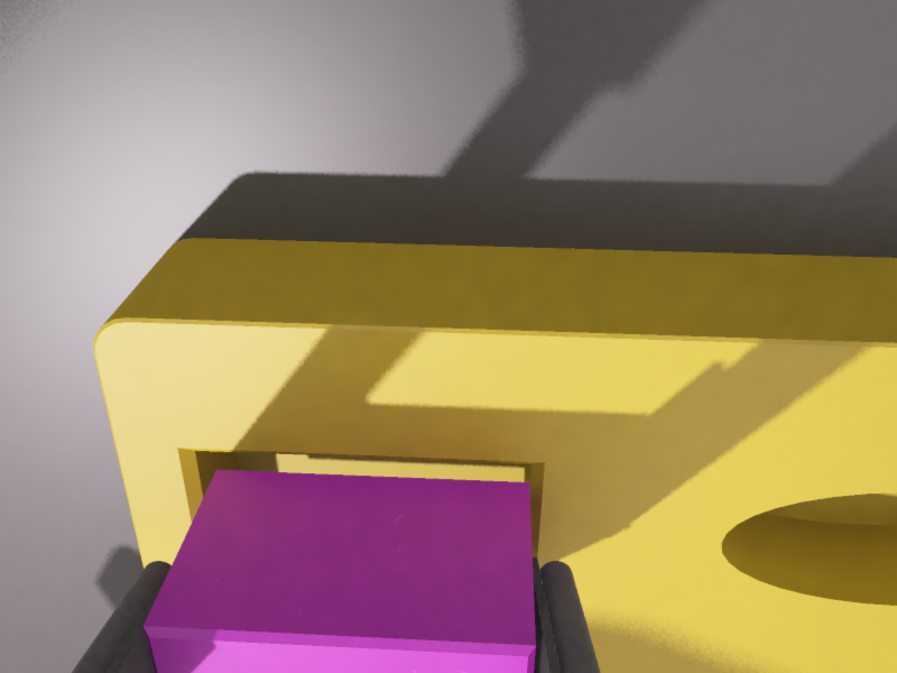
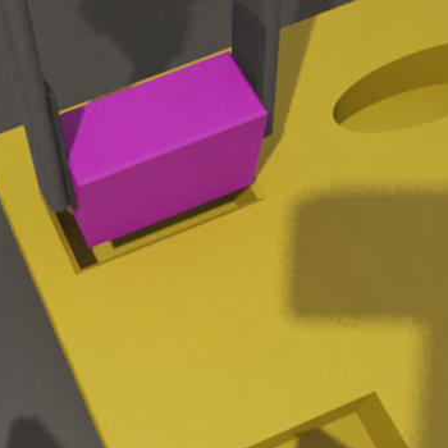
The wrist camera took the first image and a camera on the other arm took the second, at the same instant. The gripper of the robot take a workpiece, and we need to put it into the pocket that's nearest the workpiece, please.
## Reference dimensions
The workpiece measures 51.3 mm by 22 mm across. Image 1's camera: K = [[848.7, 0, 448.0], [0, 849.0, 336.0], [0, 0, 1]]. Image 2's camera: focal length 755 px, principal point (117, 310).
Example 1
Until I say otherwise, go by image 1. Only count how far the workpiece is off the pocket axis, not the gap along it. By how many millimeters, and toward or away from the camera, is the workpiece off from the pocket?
1.6 mm toward the camera.

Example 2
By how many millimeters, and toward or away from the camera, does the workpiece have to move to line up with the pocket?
1.6 mm away from the camera.

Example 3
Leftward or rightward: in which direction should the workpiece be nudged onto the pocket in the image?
Leftward
